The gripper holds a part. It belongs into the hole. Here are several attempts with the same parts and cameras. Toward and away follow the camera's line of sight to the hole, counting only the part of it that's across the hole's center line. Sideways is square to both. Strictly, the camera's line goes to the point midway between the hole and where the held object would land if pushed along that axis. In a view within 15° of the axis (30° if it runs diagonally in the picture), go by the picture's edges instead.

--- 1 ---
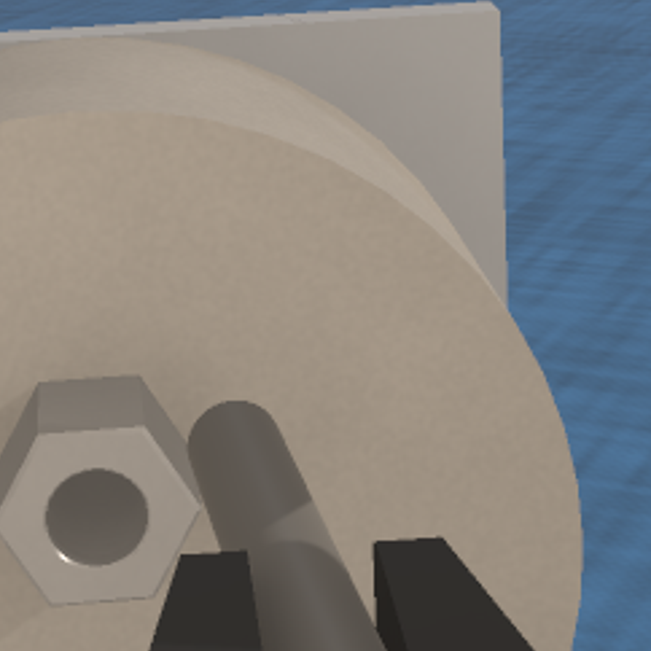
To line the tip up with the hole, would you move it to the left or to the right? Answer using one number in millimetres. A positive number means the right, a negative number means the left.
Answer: -11
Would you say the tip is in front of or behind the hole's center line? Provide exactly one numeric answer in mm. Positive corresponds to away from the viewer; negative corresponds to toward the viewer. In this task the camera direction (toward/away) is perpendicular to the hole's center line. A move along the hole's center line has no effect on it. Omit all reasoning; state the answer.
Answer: -11
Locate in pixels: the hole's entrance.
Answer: [97, 519]
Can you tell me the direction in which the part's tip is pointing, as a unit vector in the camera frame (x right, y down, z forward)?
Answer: [-0.14, -0.14, 0.98]

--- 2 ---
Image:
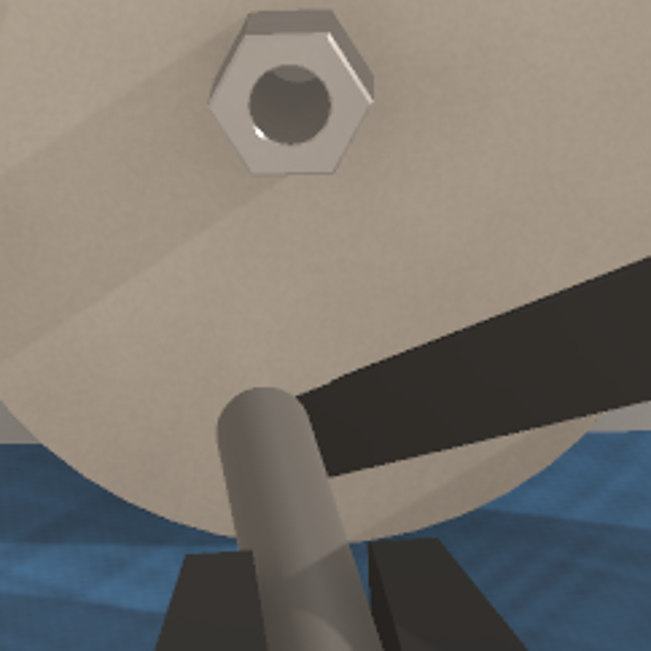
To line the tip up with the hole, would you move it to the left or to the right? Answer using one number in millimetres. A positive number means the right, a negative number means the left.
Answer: -1
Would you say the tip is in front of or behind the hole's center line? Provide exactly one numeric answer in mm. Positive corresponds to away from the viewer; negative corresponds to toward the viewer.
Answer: 8
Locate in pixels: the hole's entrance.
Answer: [289, 106]
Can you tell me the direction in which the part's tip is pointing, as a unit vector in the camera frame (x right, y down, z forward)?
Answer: [-0.08, -0.17, 0.98]

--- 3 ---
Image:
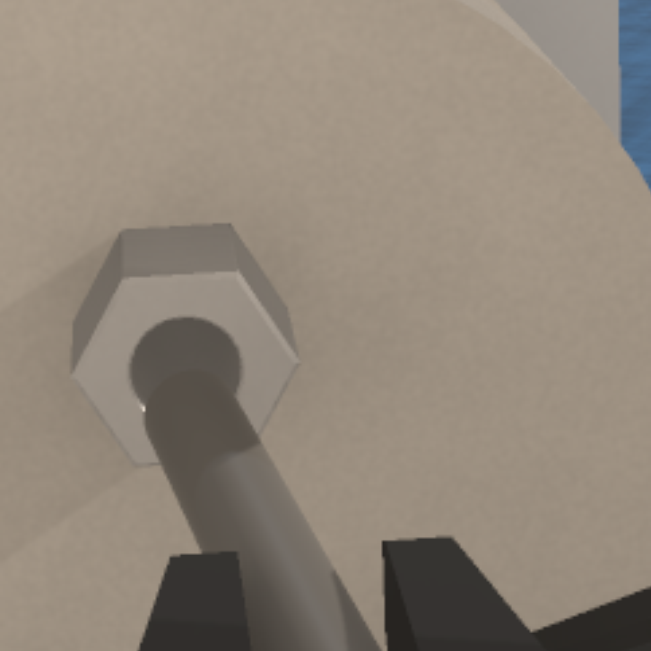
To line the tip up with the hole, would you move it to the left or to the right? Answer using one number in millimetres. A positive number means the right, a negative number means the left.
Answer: 0
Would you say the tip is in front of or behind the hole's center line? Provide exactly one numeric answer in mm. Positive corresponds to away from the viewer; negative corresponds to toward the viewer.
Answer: 2
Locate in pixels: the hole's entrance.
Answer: [186, 371]
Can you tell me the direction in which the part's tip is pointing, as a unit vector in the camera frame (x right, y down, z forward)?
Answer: [-0.23, -0.23, 0.95]

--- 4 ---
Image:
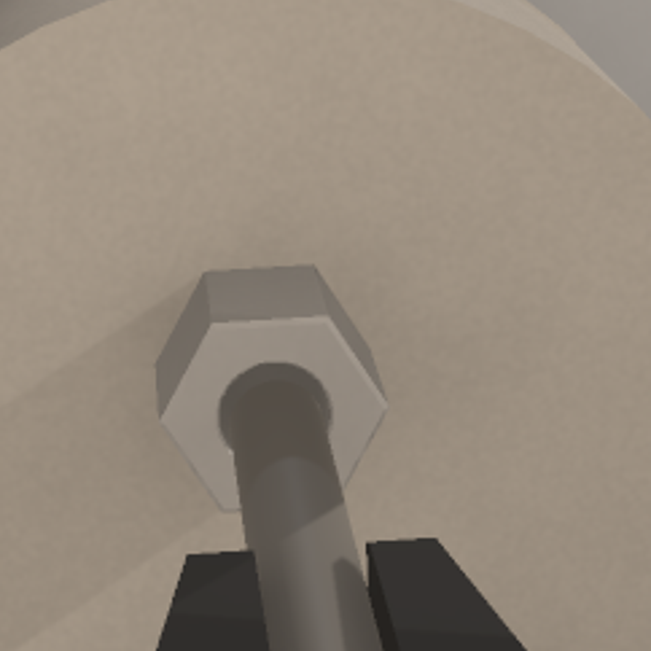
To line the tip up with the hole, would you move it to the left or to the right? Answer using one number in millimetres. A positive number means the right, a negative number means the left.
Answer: 0
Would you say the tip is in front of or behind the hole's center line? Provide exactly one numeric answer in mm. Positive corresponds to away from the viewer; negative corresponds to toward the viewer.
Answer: 0
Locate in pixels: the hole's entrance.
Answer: [274, 417]
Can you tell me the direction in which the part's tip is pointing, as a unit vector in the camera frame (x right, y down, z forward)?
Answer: [-0.05, -0.19, 0.98]

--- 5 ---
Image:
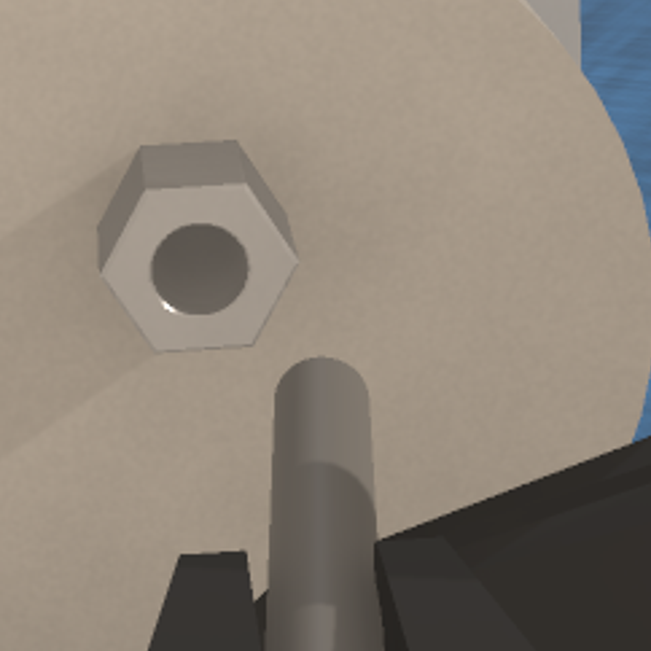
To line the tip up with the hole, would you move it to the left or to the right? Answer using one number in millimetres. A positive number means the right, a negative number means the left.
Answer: -7
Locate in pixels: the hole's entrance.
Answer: [200, 271]
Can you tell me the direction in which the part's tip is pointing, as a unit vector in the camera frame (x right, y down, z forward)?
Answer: [0.04, -0.25, 0.97]

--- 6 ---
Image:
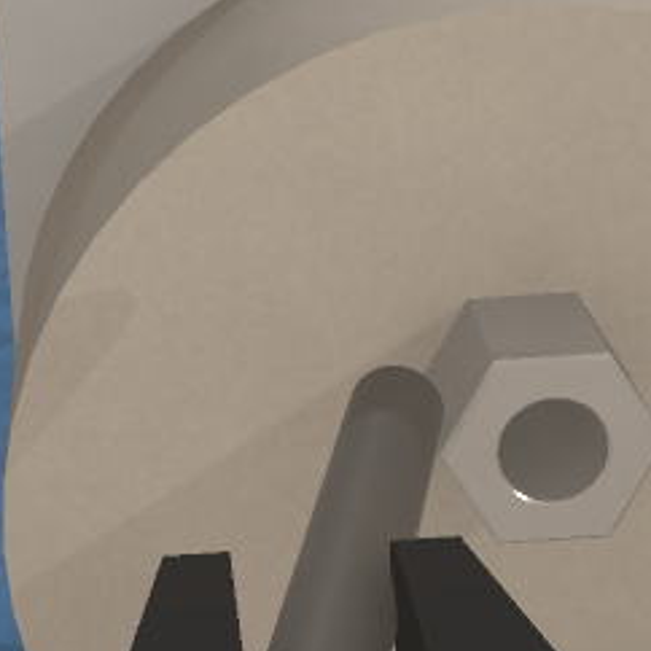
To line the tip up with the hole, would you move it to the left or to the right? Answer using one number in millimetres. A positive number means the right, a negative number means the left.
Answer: 10
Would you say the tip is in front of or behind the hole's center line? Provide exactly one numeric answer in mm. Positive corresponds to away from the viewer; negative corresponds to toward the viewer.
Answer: -8
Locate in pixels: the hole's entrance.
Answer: [553, 451]
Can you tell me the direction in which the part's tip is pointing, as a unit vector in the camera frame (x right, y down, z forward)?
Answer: [0.19, -0.23, 0.95]

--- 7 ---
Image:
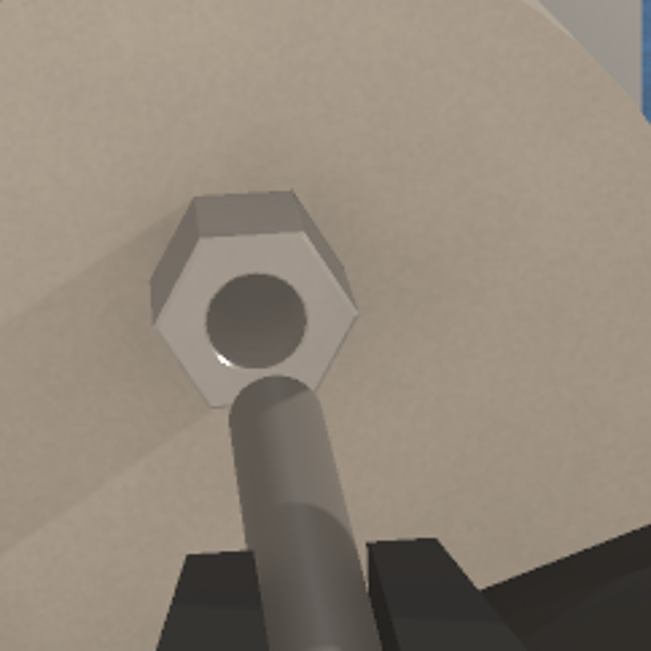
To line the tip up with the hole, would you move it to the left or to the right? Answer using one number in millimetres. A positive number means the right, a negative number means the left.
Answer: 0
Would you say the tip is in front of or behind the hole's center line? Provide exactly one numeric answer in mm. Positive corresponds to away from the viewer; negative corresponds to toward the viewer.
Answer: 0
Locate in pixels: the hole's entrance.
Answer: [256, 322]
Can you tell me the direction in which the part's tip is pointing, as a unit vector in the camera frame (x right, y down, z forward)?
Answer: [-0.06, -0.20, 0.98]

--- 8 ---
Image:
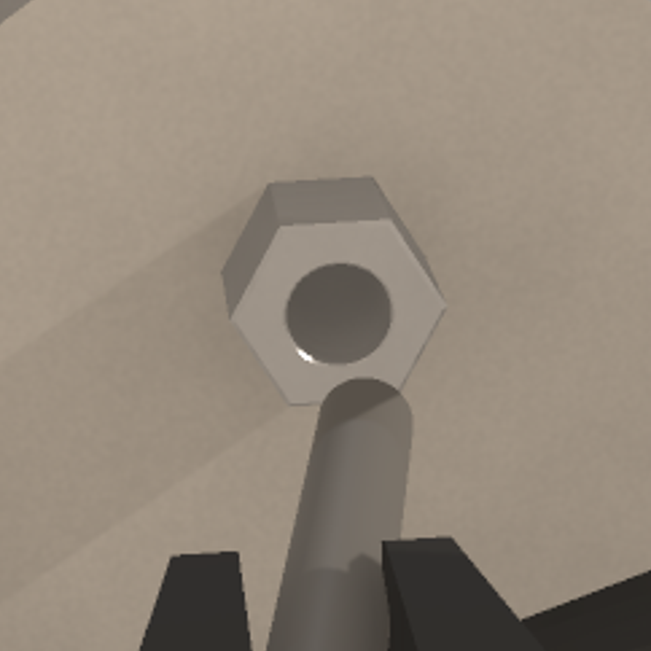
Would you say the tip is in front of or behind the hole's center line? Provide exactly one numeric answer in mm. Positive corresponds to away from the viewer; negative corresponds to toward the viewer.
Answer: 4
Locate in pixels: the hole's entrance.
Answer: [339, 315]
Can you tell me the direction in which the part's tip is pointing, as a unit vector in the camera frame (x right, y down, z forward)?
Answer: [0.13, -0.20, 0.97]
